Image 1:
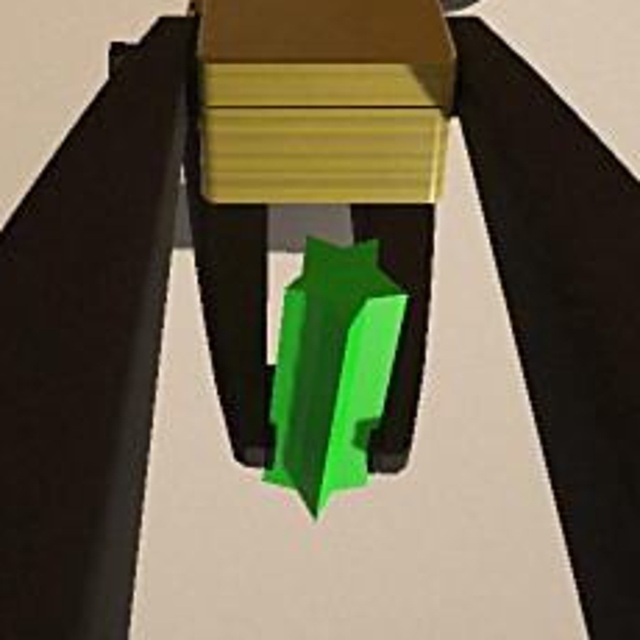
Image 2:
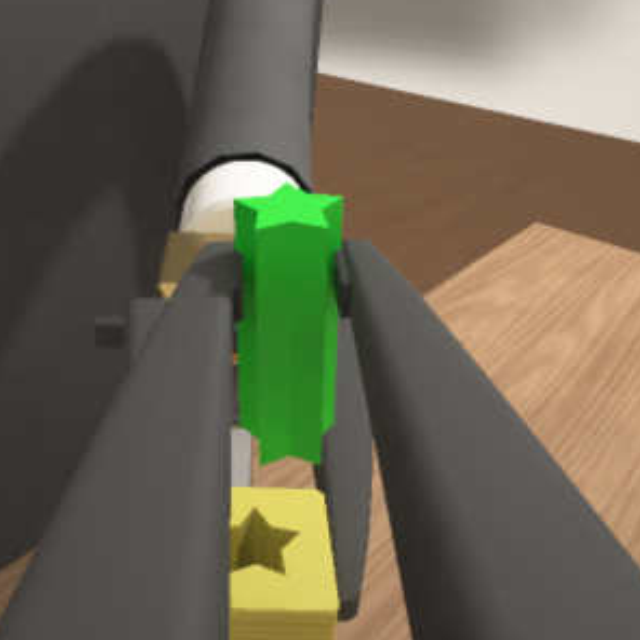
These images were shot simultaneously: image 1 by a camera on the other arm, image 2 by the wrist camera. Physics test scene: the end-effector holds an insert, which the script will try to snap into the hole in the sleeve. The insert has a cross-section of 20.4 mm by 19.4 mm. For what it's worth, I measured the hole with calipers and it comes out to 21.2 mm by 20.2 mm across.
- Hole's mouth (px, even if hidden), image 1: (317, 129)
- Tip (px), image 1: (345, 275)
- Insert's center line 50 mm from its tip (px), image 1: (316, 450)
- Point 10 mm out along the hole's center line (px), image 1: (316, 180)
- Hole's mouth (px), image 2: (255, 542)
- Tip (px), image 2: (287, 435)
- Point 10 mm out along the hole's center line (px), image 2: (258, 508)
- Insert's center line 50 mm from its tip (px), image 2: (289, 232)
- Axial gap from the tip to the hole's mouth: 2.92 cm
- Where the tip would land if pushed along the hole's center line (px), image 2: (278, 538)
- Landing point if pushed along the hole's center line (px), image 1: (351, 134)
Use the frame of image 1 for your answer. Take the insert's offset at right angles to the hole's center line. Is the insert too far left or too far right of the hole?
right
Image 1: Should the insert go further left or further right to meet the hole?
left
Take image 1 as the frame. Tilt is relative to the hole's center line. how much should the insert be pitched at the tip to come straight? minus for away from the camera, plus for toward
-4°
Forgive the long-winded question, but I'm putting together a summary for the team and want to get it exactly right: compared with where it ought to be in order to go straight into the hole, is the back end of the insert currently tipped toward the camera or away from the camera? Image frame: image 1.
Away
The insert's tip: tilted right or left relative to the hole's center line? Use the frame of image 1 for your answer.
Right
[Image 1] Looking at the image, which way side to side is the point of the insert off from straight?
Right
